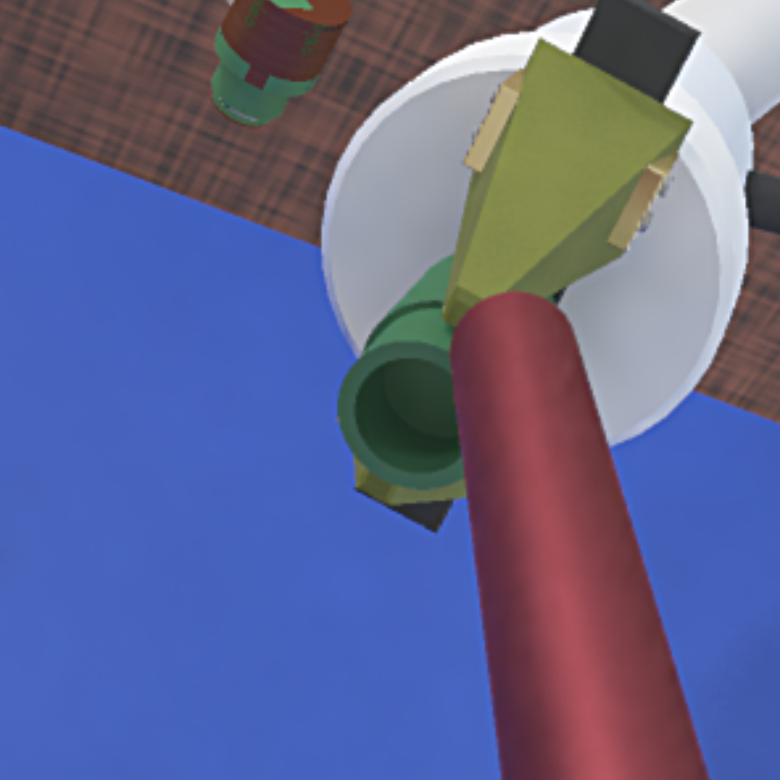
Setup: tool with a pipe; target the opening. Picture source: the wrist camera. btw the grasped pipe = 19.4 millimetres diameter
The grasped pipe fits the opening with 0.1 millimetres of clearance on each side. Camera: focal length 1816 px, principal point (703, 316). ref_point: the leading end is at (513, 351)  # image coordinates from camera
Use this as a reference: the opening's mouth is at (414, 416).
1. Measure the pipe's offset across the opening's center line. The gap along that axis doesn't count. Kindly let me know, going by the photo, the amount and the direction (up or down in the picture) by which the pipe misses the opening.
Up, 13.3 mm
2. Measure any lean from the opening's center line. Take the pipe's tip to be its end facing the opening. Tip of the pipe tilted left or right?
Left
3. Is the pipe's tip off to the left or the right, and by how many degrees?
The left, 17.4°
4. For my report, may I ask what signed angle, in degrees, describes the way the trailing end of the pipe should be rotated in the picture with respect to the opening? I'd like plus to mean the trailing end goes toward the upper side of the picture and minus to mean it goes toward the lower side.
+2.2°
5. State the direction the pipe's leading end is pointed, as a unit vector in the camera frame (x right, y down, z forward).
[-0.17, -0.35, 0.92]
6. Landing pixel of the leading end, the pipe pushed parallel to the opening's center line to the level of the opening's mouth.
(520, 341)
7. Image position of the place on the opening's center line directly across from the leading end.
(406, 426)
